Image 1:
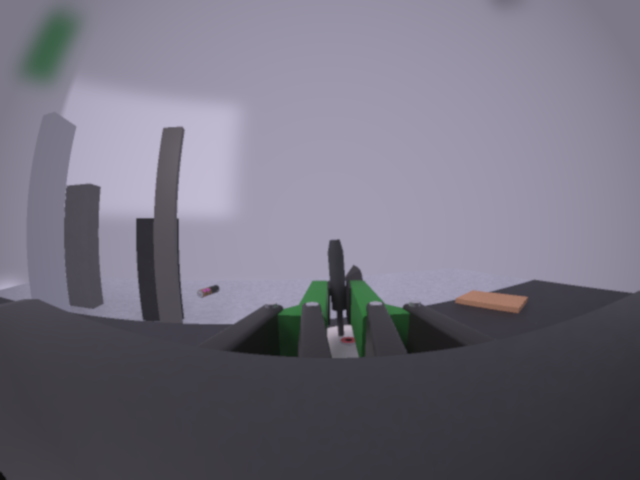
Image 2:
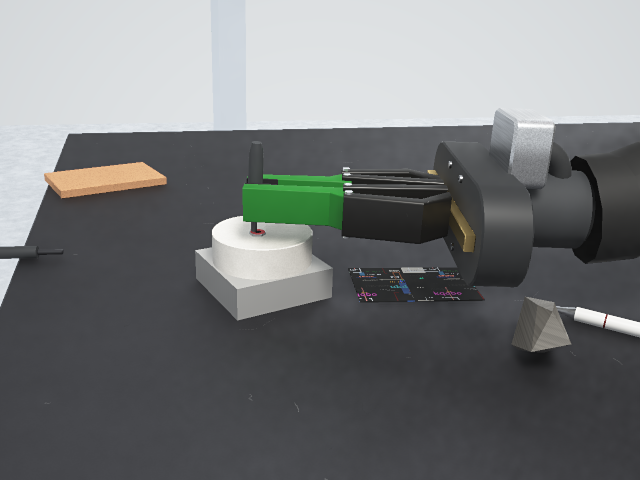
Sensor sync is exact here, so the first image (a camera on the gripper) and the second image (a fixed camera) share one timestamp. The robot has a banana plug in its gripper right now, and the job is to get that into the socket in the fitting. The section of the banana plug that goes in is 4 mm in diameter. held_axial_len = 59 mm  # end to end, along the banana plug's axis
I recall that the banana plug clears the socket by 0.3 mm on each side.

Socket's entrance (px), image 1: (348, 339)
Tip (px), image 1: (341, 335)
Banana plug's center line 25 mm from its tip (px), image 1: (338, 297)
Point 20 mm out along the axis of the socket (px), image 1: (349, 309)
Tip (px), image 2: (253, 231)
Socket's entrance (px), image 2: (257, 231)
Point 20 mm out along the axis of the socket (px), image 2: (257, 202)
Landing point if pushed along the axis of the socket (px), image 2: (253, 233)
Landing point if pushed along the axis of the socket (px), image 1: (341, 338)
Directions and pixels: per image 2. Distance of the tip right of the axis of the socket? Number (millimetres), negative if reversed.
-3
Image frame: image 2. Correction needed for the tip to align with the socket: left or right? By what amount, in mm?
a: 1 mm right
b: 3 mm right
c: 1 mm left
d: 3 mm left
b
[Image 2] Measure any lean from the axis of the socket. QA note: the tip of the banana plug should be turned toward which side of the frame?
Right
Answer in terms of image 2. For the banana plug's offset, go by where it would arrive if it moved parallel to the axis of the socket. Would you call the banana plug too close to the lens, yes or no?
Yes
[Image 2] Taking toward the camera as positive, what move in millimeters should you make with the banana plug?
-4 mm
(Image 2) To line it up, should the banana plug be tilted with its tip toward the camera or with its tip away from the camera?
Tilt it 4.3° with its tip toward the camera.
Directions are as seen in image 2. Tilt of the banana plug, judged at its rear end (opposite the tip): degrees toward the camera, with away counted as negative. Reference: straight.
4.3°
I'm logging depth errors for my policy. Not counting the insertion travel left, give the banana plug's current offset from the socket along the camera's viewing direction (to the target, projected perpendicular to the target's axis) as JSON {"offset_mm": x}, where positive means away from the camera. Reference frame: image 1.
{"offset_mm": 2}
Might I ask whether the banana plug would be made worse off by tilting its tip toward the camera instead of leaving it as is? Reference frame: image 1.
No
